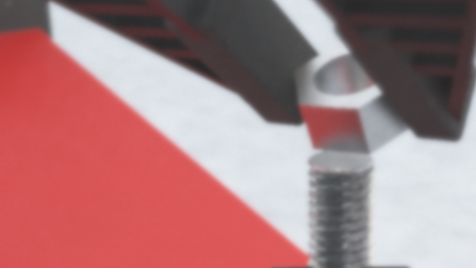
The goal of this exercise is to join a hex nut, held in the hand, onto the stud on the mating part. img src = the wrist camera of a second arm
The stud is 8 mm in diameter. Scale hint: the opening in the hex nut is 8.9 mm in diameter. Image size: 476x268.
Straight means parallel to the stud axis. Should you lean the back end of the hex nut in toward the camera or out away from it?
away
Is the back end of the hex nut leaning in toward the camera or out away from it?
toward
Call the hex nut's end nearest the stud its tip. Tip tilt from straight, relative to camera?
20° away from the camera.
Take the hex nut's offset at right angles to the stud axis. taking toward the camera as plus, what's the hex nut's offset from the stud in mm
-4 mm
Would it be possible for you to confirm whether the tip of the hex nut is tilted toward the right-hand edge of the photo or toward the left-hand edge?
It is tilted toward the right-hand edge.
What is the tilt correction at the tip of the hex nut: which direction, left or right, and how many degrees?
Left, 13°
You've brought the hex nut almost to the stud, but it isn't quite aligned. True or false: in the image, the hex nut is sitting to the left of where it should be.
False
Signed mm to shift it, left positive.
3 mm
